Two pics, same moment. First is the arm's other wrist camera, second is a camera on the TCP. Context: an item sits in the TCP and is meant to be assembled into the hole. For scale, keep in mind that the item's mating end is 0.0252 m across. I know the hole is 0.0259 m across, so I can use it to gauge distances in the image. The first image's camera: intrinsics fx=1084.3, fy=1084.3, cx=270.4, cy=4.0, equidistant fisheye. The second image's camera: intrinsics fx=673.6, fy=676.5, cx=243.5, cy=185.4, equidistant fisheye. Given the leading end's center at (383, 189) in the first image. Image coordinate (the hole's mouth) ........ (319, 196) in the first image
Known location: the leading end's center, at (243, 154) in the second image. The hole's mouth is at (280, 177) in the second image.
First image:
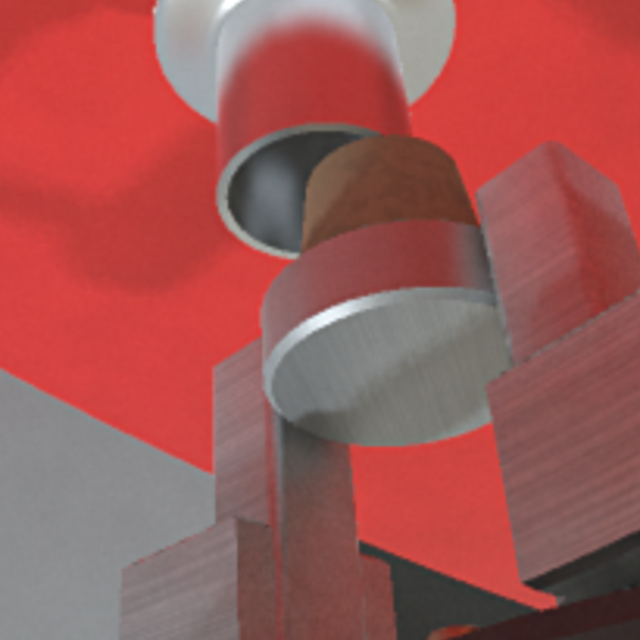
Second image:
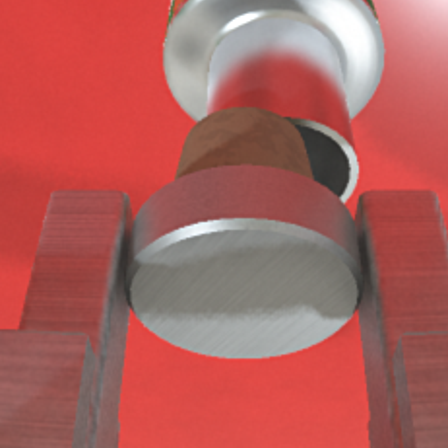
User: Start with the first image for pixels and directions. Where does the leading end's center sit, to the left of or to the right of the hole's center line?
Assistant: Right
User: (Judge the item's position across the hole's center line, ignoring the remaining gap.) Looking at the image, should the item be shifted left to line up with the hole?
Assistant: Yes
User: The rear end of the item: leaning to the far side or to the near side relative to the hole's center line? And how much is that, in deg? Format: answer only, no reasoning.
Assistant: 0.0°
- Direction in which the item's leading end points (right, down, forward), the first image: [-0.03, -0.61, 0.79]
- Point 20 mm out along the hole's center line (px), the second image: (285, 264)
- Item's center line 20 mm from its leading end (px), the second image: (243, 242)
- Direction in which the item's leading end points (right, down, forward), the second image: [0.00, -0.72, 0.69]
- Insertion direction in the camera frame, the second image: [0.00, -0.72, 0.69]
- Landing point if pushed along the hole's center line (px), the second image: (243, 153)
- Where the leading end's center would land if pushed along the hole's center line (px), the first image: (383, 189)
